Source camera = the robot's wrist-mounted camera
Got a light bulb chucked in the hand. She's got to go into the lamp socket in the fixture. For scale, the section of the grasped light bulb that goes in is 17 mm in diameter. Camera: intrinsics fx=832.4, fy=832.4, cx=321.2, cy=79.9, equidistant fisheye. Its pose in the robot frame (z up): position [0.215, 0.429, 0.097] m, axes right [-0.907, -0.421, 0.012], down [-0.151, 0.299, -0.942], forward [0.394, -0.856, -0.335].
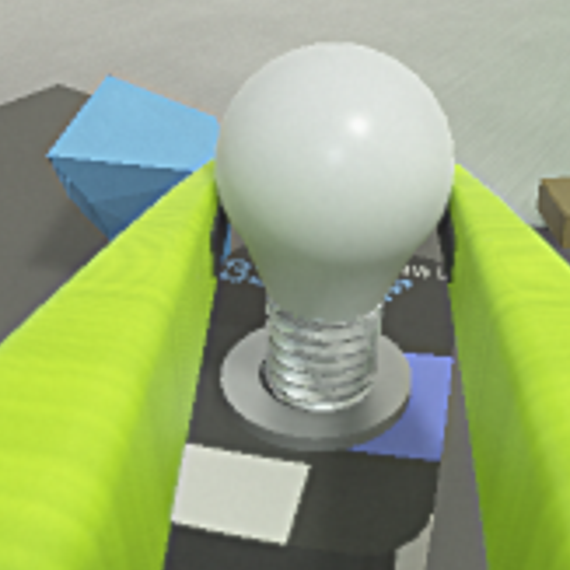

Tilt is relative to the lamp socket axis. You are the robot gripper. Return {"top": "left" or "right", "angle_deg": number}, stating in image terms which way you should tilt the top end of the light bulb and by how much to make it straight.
{"top": "left", "angle_deg": 2}
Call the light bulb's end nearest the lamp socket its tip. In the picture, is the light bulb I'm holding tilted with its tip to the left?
Yes
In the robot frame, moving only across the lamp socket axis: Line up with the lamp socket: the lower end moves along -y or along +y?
-y
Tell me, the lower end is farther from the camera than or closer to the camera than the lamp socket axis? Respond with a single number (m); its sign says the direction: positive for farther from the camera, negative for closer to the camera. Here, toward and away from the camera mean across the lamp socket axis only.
-0.0021
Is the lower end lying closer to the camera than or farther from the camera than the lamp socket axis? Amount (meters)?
closer, 0.0021 m
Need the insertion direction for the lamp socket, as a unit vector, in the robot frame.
[0.00, 0.00, -1.00]
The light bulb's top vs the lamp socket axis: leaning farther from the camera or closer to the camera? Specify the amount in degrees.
0°
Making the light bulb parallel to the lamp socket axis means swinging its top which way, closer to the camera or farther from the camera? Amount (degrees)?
0°
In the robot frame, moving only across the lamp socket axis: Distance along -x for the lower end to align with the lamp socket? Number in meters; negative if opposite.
-0.0013
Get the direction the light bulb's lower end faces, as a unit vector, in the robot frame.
[0.04, 0.02, -1.00]
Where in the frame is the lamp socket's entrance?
(316, 373)
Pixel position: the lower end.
(319, 377)
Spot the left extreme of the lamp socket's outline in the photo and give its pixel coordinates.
(259, 371)
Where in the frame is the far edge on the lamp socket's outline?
(316, 338)
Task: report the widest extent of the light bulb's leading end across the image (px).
102 px
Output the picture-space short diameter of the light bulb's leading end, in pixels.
64 px
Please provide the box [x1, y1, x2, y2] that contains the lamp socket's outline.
[259, 339, 373, 410]
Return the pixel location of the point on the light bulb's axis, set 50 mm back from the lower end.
(341, 62)
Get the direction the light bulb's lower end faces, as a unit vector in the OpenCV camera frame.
[-0.05, 0.94, 0.34]
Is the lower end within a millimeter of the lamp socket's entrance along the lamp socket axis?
yes
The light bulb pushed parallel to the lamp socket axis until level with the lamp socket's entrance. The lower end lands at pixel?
(319, 381)
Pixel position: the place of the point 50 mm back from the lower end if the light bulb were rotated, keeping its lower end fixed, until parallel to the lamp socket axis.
(323, 62)
